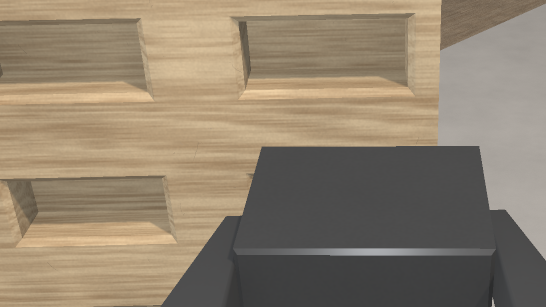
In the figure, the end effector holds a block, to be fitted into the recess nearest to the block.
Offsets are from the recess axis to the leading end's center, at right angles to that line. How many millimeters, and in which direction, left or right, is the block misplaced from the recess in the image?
11.7 mm, right
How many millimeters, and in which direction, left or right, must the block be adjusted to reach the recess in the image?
11.7 mm, left
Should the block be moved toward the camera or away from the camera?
toward the camera
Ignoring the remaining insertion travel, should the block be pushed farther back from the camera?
No.
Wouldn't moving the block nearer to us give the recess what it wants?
Yes
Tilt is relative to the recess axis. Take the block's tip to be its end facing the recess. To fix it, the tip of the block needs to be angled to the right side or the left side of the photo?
It needs to be angled to the left side.
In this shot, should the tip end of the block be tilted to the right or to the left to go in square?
It should be tilted to the left.
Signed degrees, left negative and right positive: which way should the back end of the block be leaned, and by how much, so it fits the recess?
+2.5°
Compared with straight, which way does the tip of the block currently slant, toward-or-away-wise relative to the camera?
Toward the camera
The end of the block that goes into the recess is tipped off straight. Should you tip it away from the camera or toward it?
away
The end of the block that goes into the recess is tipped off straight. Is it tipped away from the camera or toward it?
toward
